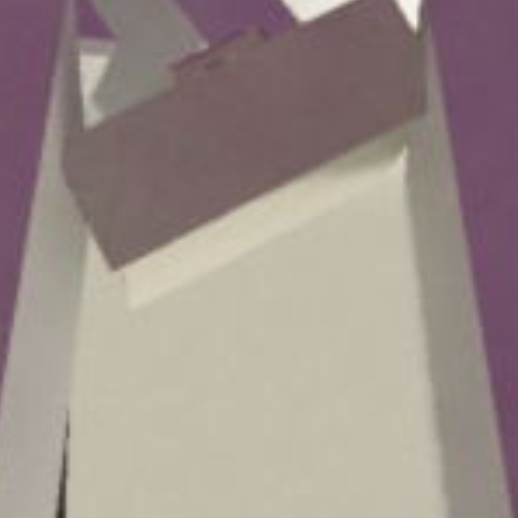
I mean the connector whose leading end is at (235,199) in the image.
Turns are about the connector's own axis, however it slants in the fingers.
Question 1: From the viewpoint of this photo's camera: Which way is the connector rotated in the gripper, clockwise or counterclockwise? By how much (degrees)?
Counterclockwise, 28°
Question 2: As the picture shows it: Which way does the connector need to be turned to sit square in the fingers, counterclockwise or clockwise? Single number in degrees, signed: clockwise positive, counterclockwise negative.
28
